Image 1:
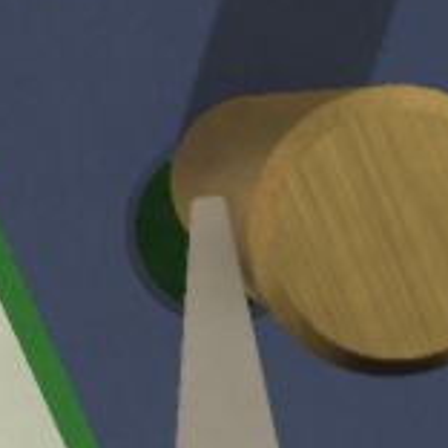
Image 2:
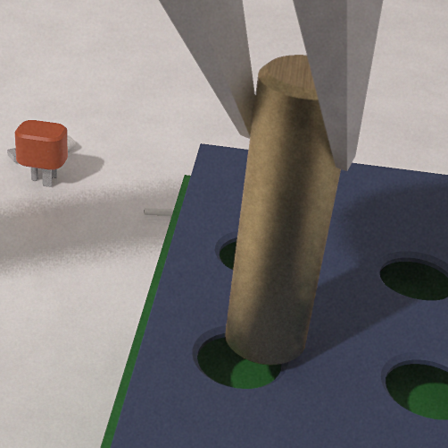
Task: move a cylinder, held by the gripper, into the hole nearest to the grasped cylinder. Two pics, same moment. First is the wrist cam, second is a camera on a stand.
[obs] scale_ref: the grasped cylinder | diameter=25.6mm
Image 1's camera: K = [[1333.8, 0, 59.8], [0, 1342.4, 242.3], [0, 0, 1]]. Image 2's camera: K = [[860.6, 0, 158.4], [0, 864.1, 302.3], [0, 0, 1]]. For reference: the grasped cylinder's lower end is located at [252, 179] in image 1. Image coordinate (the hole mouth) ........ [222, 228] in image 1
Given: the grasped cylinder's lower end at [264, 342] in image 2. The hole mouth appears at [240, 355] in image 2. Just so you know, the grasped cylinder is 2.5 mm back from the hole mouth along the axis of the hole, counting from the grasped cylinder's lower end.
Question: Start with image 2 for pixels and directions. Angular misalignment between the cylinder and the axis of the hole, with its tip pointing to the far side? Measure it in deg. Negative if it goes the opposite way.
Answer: 0
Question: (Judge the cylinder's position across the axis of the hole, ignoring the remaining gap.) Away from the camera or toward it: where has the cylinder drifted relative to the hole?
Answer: Away from it
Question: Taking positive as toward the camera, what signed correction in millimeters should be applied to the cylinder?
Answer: +5 mm
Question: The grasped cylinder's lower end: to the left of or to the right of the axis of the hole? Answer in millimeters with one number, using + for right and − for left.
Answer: 7
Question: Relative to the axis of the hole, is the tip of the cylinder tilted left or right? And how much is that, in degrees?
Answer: 0 degrees
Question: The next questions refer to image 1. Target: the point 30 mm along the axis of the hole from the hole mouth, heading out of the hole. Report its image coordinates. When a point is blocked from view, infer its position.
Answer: [248, 248]
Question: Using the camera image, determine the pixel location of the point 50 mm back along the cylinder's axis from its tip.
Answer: [312, 202]
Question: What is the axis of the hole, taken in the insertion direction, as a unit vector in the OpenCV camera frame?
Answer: [0.00, -0.10, 1.00]
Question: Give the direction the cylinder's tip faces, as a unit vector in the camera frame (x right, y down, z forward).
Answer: [0.00, -0.10, 1.00]
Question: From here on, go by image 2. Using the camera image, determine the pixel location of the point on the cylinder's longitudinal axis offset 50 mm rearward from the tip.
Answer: [286, 207]
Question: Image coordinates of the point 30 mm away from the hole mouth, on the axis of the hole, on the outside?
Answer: [251, 279]
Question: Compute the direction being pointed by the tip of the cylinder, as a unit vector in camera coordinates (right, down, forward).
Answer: [-0.05, 0.79, 0.61]
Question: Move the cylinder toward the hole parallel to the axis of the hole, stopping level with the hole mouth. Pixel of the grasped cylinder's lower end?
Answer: [263, 348]
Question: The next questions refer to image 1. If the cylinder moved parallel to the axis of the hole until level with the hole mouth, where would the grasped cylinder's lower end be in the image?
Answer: [250, 179]
